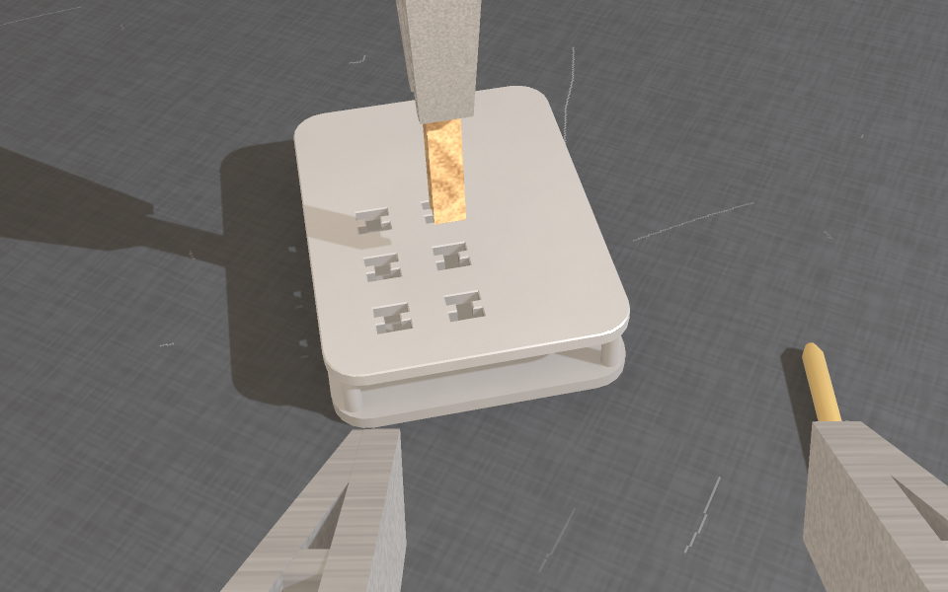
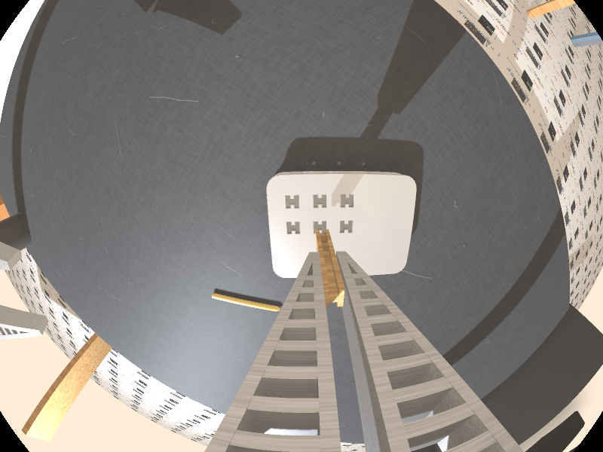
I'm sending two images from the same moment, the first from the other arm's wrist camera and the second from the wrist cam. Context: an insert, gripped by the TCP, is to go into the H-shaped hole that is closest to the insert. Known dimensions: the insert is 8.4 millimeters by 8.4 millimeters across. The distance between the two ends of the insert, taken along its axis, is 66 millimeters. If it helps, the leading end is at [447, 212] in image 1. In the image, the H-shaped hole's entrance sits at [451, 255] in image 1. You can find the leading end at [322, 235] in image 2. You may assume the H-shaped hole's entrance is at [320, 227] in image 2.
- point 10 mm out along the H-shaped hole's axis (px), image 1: [449, 229]
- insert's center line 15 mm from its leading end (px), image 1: [444, 168]
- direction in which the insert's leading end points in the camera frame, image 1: [0.03, 0.69, 0.73]
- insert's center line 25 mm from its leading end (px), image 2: [325, 252]
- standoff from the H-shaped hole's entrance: 16 mm
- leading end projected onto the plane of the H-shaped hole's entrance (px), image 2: [320, 227]
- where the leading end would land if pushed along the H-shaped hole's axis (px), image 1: [450, 255]

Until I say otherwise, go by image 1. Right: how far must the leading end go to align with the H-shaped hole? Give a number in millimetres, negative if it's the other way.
0

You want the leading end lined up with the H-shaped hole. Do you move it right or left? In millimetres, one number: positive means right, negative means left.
0

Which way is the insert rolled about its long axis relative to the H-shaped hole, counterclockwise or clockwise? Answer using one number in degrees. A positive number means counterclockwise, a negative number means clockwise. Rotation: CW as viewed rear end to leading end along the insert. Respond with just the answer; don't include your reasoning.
0.0

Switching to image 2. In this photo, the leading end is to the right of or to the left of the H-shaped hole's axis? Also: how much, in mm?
0 mm
